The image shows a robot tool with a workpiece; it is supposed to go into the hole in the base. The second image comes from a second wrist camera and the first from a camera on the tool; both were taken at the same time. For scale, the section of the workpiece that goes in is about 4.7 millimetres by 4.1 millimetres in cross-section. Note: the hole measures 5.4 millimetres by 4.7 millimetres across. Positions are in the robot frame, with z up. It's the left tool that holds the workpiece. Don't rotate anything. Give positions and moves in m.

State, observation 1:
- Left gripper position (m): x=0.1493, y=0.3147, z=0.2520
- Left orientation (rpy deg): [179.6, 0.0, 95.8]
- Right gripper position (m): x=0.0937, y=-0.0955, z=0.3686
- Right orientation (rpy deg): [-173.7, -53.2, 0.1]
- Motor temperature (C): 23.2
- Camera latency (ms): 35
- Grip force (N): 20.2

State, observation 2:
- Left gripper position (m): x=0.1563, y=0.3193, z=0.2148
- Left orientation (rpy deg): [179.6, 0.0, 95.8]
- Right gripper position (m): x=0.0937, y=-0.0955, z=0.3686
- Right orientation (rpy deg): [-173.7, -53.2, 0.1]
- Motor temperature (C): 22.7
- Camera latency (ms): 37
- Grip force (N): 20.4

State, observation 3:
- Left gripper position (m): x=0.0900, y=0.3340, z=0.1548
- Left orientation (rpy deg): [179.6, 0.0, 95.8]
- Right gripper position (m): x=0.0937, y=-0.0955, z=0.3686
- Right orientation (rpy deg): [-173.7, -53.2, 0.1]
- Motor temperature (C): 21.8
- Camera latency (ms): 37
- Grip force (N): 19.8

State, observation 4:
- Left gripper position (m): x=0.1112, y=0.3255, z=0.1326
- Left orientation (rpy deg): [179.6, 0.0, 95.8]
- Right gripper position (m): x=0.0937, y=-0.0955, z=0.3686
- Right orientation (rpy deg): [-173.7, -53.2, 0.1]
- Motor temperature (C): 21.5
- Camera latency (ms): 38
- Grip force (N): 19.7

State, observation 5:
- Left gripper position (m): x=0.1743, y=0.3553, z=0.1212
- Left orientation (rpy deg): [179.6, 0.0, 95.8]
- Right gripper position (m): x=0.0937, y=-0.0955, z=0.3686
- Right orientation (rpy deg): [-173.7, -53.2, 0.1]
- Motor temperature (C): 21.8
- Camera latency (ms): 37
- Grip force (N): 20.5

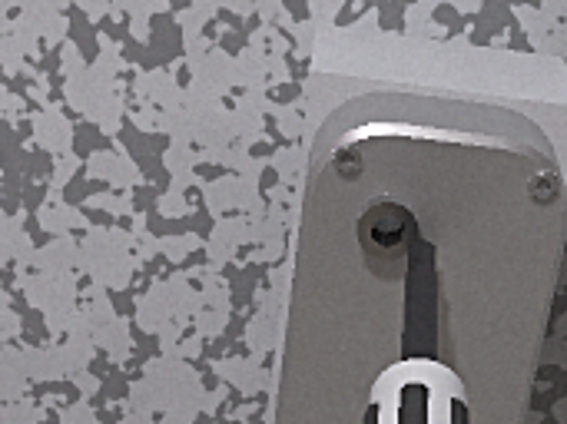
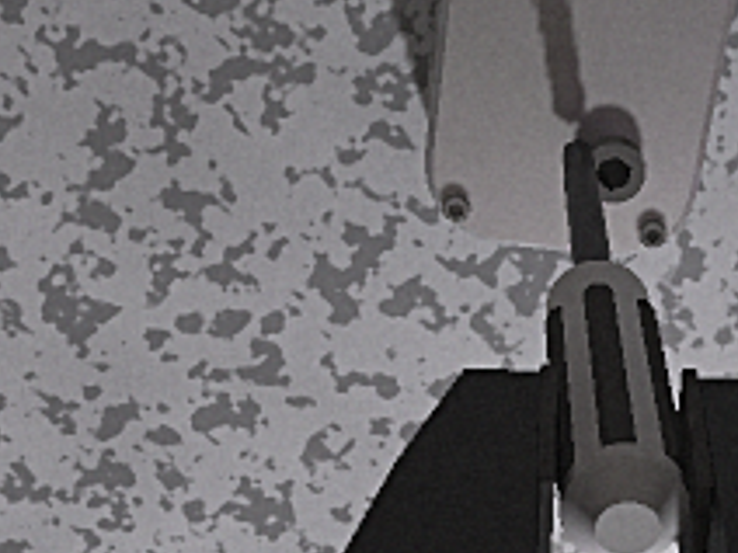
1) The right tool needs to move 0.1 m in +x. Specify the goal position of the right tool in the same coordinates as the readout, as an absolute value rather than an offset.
x=0.1937, y=-0.0955, z=0.3686
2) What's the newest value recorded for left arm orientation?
[179.6, 0.0, 95.8]
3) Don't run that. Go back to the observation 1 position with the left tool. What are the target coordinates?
x=0.1493, y=0.3147, z=0.2520
